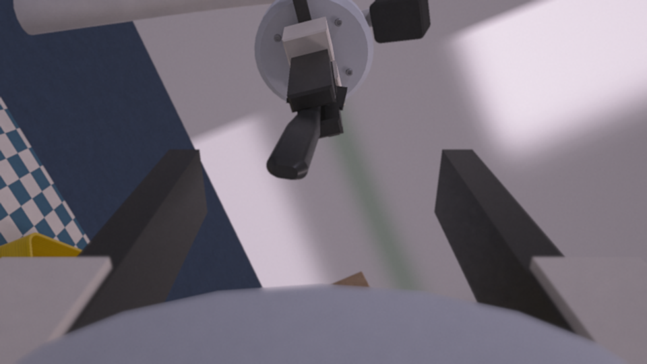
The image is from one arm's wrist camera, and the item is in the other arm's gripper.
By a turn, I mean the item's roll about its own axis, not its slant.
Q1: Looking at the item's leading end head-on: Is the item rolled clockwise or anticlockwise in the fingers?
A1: clockwise
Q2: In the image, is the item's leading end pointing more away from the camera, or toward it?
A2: toward
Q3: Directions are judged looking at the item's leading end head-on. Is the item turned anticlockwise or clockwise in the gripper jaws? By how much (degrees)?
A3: 19° clockwise
